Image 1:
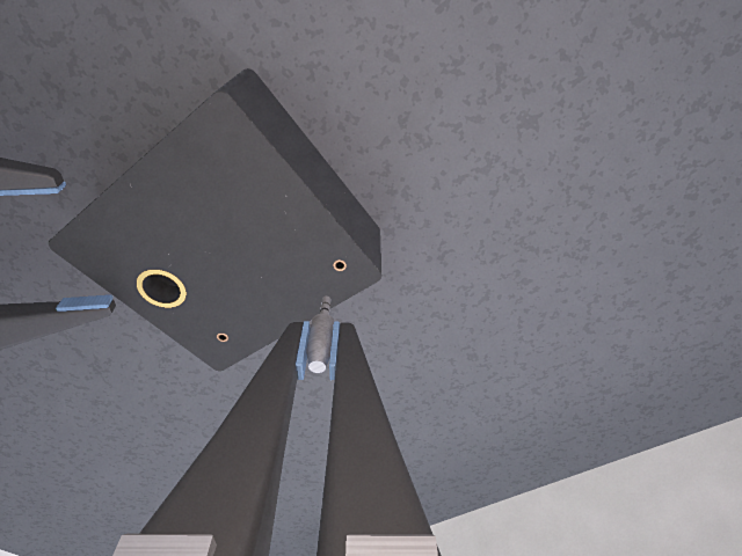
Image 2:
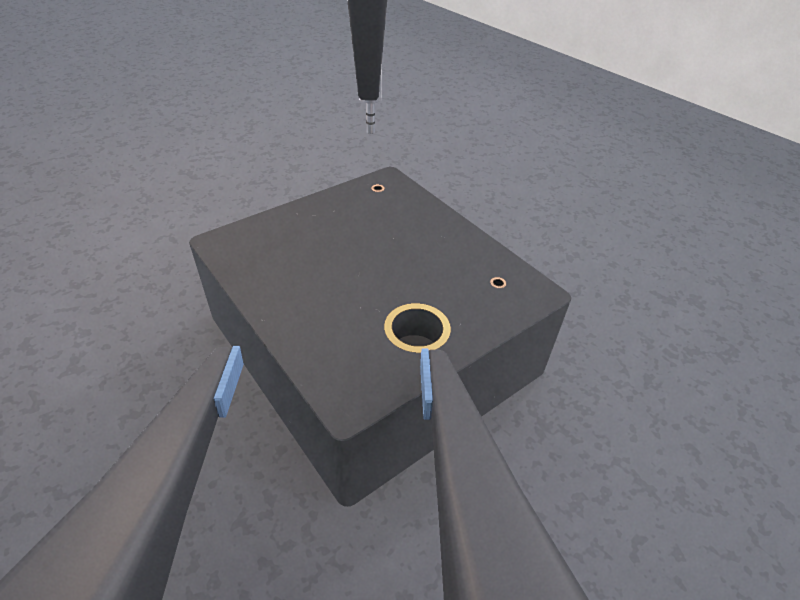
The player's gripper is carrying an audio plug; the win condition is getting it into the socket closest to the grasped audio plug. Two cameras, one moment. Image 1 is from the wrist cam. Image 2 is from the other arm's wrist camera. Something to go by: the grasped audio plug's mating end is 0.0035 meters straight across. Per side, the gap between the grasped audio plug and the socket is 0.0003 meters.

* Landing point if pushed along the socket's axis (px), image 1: (331, 259)
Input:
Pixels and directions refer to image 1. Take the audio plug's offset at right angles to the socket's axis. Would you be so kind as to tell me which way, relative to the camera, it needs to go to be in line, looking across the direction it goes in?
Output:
Away from the camera
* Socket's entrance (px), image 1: (339, 265)
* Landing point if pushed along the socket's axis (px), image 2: (370, 192)
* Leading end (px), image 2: (370, 132)
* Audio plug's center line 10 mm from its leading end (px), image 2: (370, 108)
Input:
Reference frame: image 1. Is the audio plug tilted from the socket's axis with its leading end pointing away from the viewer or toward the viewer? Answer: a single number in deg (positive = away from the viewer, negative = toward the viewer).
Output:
0
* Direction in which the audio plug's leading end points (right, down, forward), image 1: [-0.01, -0.59, 0.81]
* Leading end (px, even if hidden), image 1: (326, 298)
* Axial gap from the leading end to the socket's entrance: 28.2 mm
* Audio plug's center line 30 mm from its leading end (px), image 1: (319, 353)
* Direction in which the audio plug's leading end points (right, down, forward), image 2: [-0.03, 0.71, 0.70]
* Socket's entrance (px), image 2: (377, 188)
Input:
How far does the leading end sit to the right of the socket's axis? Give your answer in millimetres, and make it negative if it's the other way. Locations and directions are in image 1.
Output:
-3.8
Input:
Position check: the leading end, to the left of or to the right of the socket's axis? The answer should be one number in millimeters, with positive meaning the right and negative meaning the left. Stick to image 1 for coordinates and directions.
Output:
-3.8
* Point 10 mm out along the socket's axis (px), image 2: (378, 168)
